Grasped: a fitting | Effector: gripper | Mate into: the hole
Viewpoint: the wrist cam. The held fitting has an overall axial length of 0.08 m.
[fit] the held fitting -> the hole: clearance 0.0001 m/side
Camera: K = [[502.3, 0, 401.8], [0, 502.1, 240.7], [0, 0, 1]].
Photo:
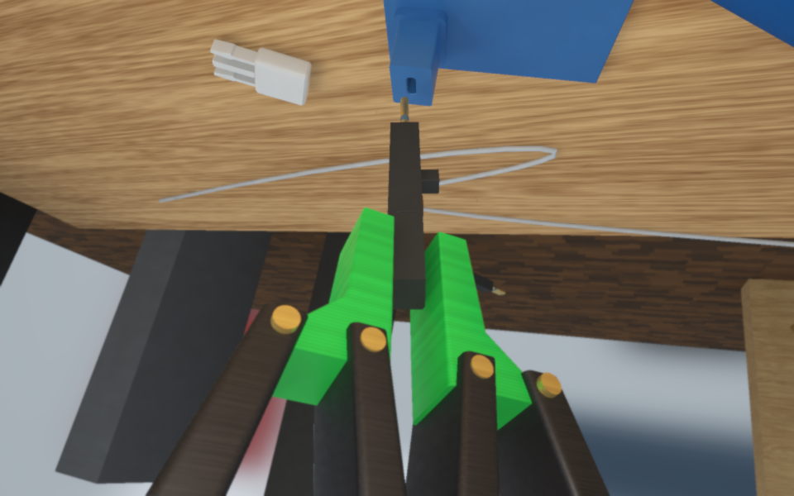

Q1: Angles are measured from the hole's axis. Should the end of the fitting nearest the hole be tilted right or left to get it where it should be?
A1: right
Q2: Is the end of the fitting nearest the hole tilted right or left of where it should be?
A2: left
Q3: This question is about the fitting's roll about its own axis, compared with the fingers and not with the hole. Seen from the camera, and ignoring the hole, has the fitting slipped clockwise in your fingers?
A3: No
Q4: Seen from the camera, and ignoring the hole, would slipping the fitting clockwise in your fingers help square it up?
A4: Yes
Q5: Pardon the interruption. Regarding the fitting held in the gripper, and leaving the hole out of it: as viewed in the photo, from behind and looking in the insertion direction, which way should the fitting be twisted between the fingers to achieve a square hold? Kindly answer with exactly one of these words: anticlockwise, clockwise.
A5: clockwise
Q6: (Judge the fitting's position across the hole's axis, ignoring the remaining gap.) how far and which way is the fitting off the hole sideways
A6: 0.9 mm left
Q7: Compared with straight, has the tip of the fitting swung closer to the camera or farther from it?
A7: farther
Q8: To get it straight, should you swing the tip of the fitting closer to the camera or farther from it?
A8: closer
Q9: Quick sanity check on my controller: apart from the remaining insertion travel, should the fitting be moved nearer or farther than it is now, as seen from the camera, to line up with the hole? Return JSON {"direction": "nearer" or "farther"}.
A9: {"direction": "nearer"}
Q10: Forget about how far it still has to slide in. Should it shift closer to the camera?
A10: Yes
